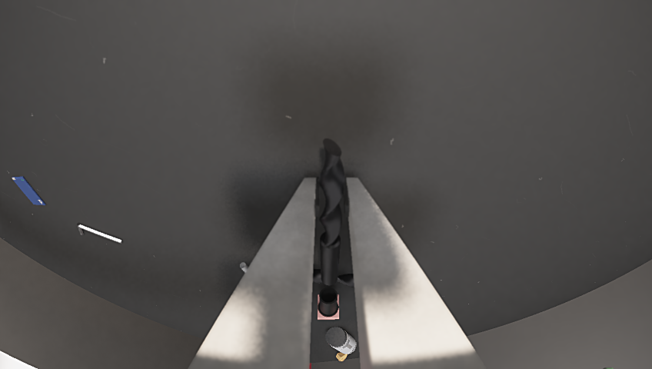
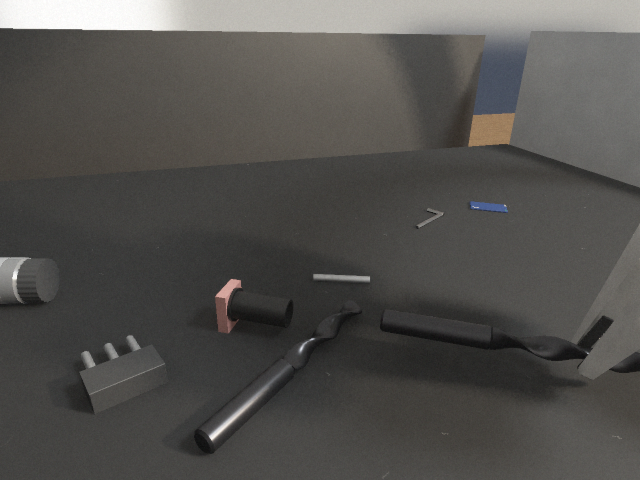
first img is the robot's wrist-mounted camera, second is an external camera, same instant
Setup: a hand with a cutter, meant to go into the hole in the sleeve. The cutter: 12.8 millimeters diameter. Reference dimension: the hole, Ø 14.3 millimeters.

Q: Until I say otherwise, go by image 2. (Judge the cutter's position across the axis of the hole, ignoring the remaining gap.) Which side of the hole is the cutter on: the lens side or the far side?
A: the lens side
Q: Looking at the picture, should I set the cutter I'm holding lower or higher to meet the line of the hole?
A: lower
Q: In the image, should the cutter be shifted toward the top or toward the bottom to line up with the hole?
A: Toward the bottom
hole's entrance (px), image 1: (328, 295)
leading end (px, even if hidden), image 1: (329, 278)
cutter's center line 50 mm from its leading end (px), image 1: (330, 246)
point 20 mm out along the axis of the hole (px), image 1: (328, 287)
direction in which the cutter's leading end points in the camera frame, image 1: [0.00, 0.66, 0.75]
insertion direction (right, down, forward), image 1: [0.00, 0.66, 0.75]
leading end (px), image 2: (381, 319)
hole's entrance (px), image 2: (289, 313)
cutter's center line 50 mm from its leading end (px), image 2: (472, 335)
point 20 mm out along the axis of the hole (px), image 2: (320, 319)
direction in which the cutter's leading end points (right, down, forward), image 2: [-0.96, -0.13, 0.23]
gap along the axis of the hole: 5.62 cm
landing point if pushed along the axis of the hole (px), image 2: (288, 304)
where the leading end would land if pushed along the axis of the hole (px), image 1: (328, 302)
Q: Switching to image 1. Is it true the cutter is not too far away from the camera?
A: Yes
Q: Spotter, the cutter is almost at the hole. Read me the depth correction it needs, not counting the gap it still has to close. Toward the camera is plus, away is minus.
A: -7.0 mm
